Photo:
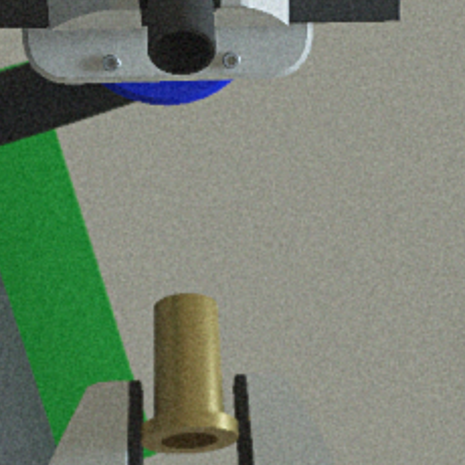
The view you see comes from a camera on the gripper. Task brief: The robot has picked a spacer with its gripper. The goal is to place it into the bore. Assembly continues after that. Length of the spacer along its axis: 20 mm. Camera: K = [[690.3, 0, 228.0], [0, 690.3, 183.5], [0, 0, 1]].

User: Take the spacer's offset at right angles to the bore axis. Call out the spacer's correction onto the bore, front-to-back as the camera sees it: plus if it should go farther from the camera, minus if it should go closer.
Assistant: -8.6 mm
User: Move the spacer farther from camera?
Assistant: No
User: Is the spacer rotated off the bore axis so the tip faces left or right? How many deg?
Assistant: 0°
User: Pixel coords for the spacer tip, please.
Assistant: (185, 307)
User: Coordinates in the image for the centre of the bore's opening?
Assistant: (182, 52)
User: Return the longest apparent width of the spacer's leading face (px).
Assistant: 64
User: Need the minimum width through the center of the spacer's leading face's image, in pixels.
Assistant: 28
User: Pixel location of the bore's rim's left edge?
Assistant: (154, 52)
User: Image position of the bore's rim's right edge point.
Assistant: (209, 51)
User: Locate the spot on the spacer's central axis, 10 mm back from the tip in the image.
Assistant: (187, 371)
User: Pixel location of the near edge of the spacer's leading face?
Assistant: (184, 293)
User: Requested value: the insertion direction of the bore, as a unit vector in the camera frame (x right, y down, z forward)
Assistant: [-0.07, -0.81, 0.58]
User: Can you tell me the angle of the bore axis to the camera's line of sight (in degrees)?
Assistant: 44
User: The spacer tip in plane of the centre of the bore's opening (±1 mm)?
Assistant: no
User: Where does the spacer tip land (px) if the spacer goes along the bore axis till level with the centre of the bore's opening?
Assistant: (178, 85)
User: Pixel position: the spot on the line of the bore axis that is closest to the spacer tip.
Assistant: (190, 281)
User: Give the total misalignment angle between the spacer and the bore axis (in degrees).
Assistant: 0
